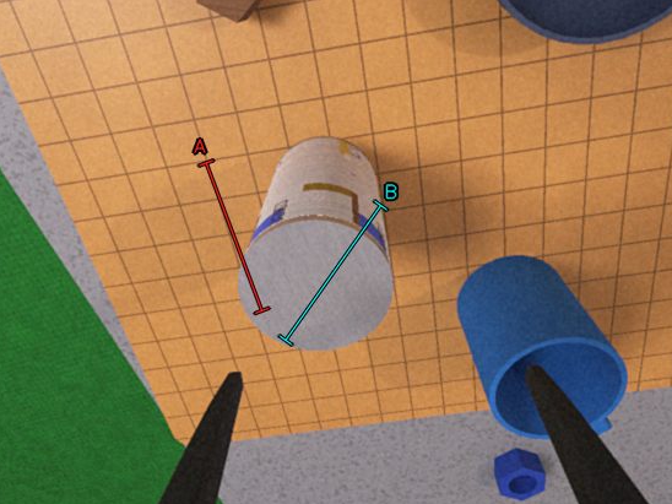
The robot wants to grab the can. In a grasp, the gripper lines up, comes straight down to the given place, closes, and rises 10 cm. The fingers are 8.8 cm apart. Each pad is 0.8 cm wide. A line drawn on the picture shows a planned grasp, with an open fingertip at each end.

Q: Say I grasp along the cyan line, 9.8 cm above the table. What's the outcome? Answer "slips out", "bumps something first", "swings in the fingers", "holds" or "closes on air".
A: holds
